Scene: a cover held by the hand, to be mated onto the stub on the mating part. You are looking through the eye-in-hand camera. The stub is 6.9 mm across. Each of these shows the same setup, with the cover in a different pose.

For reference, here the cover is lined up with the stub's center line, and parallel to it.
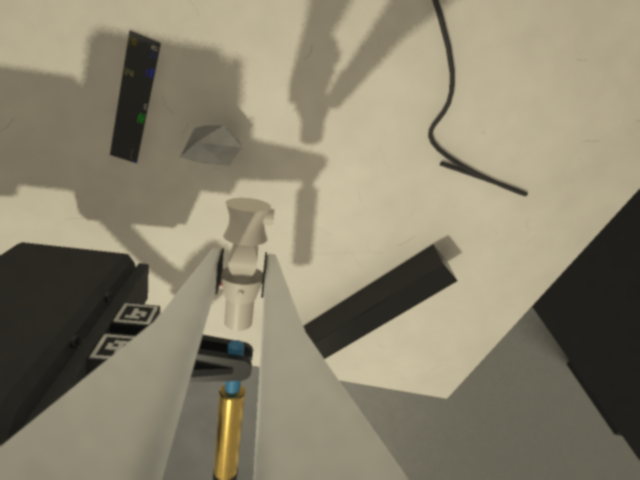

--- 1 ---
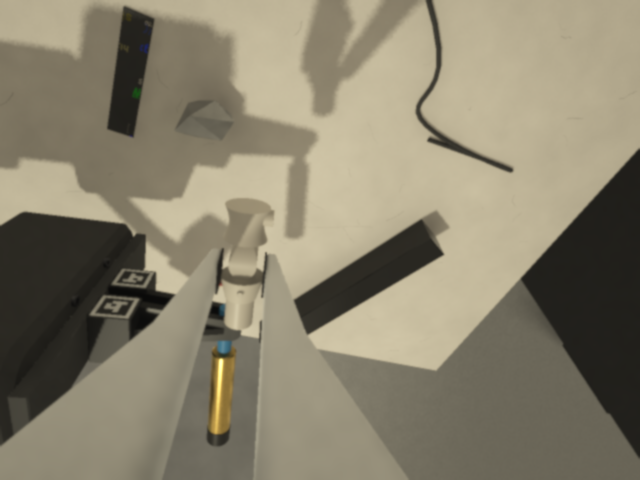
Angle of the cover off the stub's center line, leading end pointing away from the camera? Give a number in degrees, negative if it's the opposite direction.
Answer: 0.0
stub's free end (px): (227,305)
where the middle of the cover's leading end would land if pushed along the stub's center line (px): (238,327)
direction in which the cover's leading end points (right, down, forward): [-0.15, 0.91, 0.39]

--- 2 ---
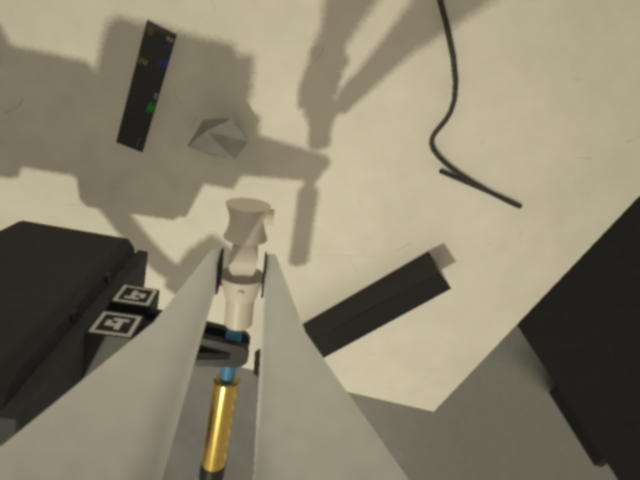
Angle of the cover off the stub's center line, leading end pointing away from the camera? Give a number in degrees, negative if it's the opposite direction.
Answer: 2.2
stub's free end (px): (234,328)
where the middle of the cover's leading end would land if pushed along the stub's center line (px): (236,332)
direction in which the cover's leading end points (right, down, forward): [-0.14, 0.92, 0.36]

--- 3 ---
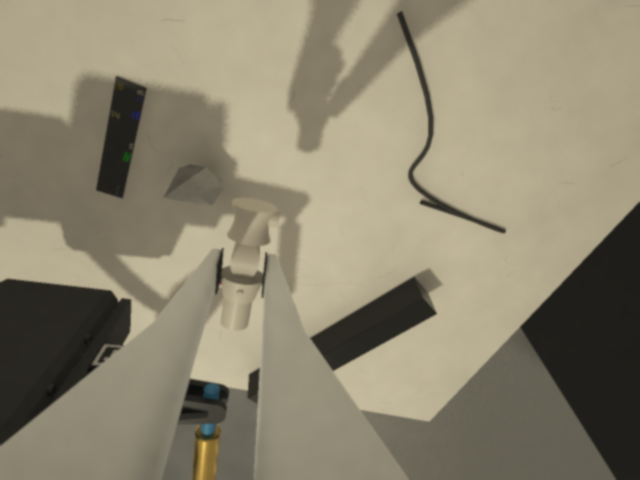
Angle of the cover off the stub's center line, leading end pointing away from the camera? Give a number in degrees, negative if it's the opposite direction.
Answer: -0.5
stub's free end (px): (212,386)
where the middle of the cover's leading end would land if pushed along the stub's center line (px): (227,385)
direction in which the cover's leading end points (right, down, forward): [-0.21, 0.92, 0.33]

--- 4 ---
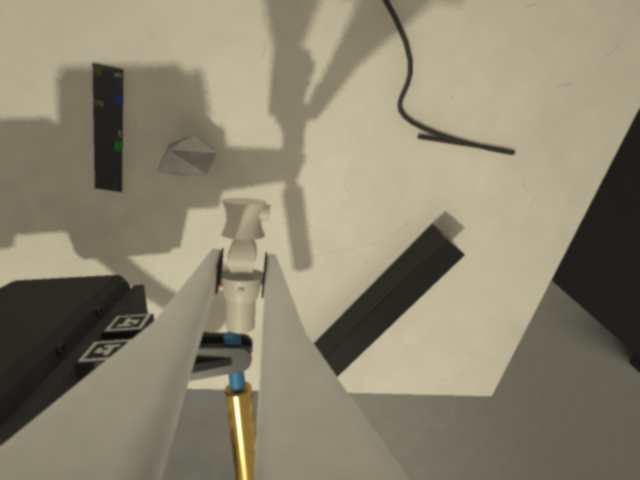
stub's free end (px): (231,332)
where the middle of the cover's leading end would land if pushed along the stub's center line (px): (240,331)
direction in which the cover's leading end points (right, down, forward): [-0.07, 0.97, 0.23]

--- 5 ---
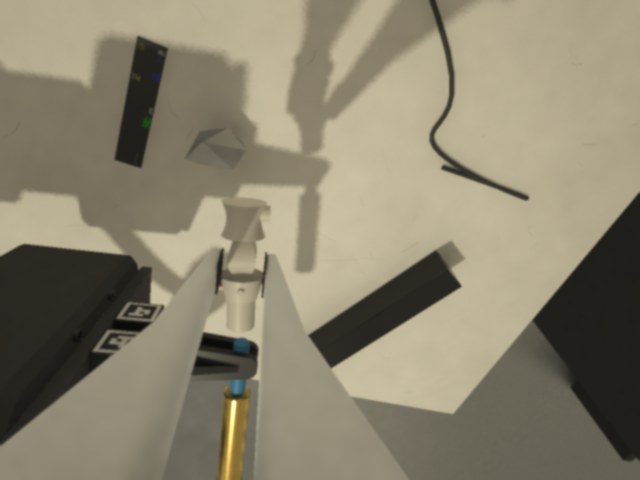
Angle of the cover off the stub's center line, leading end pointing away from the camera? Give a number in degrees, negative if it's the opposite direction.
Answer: -1.5
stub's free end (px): (242,340)
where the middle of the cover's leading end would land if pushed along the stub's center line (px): (239,339)
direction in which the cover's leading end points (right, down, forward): [-0.08, 0.96, 0.28]

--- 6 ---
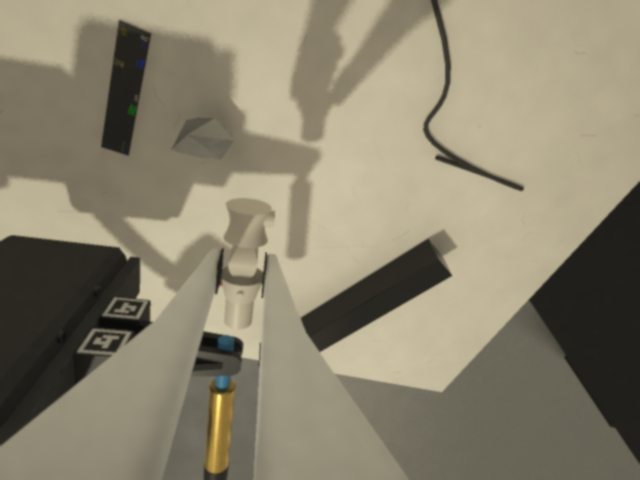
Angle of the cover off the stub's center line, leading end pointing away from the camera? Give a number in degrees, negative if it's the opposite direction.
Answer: 2.1
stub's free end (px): (226,337)
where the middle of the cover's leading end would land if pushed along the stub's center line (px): (236,336)
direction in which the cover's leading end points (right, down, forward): [-0.16, 0.90, 0.41]

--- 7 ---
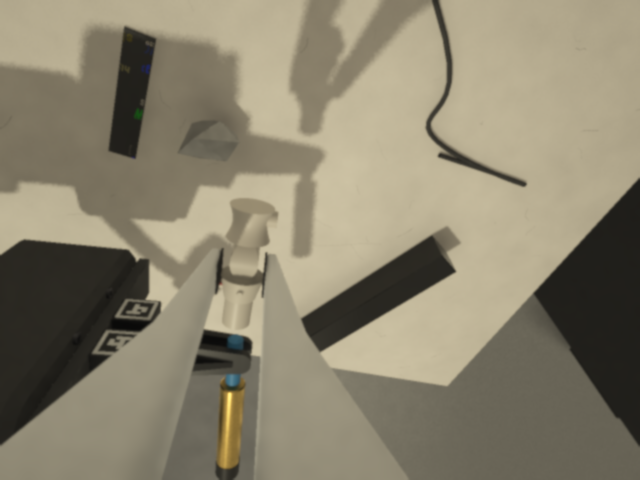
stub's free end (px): (235,337)
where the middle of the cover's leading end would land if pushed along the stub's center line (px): (234,341)
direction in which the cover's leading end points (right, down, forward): [-0.20, 0.90, 0.38]
